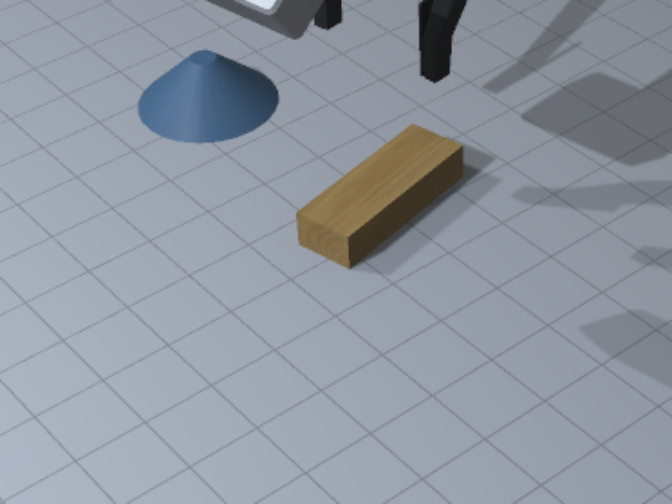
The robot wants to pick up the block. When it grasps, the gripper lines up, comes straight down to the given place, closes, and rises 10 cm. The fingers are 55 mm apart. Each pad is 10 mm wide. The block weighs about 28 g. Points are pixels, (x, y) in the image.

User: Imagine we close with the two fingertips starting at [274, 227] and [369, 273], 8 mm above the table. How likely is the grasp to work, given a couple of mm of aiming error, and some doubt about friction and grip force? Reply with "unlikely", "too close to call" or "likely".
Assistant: too close to call
